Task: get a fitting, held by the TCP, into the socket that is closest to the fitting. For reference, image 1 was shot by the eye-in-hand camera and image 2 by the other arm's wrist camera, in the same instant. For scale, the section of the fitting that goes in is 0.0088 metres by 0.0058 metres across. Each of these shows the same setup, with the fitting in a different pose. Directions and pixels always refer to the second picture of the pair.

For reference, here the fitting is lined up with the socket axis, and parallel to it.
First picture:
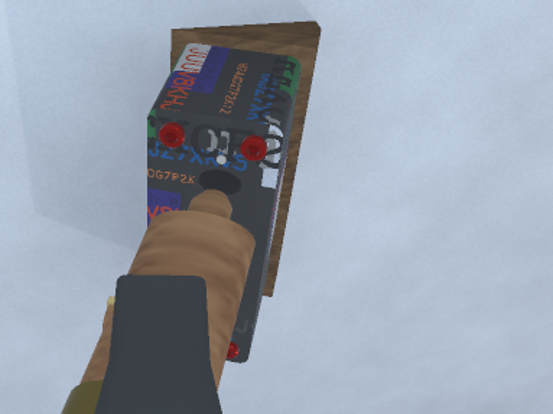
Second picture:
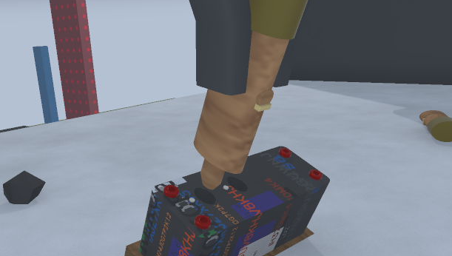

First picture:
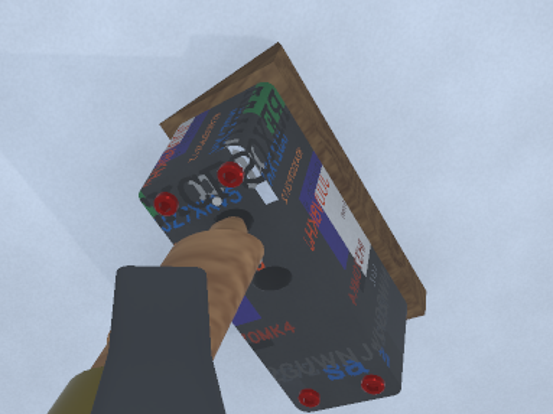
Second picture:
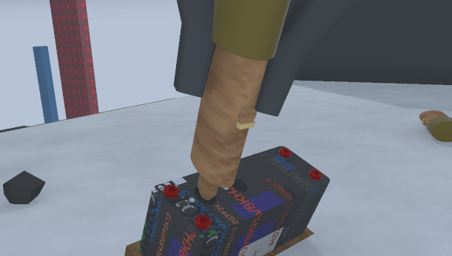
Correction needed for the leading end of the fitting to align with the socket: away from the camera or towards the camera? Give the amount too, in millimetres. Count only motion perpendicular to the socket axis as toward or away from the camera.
0.0 mm

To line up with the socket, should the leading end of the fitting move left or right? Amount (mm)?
0.1 mm left

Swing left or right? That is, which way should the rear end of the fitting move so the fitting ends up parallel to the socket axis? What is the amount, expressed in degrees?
3.2° right

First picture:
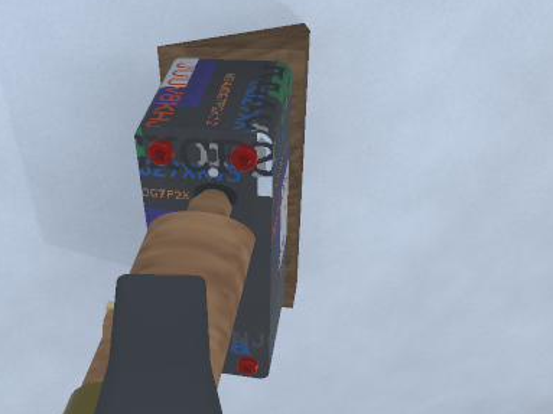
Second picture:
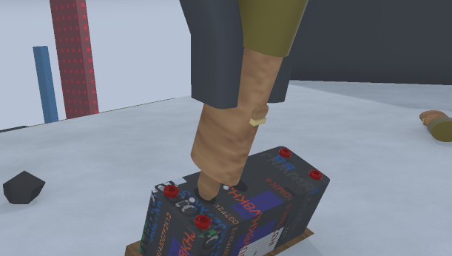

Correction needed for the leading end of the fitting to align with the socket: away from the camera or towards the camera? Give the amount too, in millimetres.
0.2 mm away

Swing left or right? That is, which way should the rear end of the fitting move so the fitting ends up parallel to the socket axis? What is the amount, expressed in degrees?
0.0°

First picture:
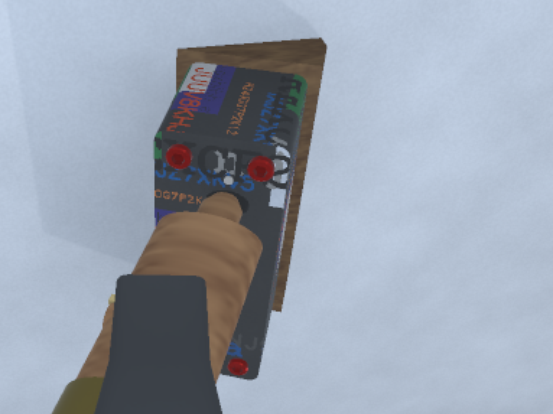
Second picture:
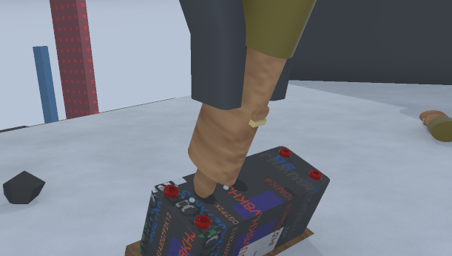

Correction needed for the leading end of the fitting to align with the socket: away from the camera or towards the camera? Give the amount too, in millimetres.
2.2 mm away

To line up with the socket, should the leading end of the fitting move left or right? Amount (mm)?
1.7 mm right

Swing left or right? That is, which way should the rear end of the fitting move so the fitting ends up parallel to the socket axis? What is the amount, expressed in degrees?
2.6° left

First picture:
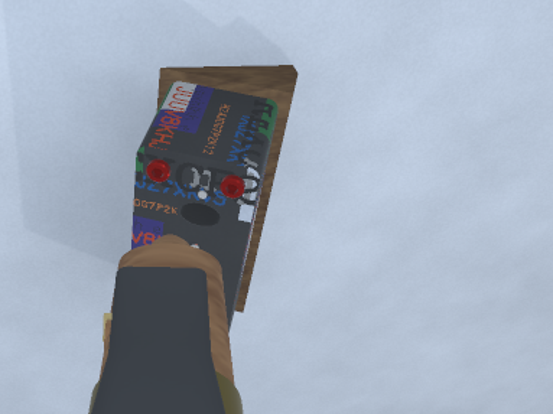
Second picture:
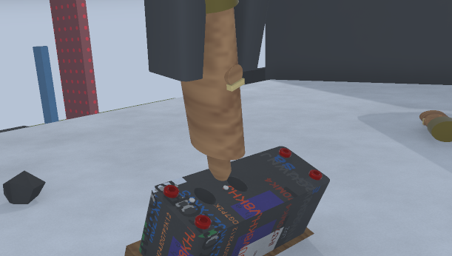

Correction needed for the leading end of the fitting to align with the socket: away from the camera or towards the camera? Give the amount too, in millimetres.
2.8 mm away

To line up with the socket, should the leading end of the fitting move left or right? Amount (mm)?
3.1 mm left

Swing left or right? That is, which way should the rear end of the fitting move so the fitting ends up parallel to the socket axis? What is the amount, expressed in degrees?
19.6° right

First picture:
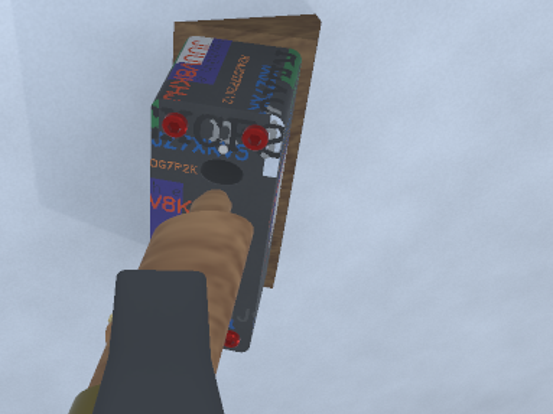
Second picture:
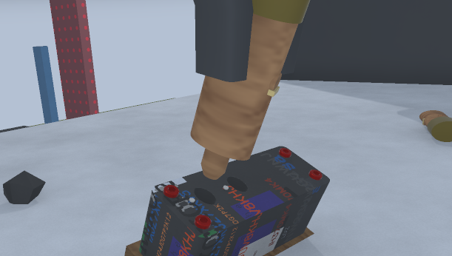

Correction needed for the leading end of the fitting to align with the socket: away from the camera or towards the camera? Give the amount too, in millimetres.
0.2 mm towards

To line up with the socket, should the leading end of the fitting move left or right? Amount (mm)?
0.3 mm right

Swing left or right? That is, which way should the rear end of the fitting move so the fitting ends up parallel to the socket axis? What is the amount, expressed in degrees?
0.0°
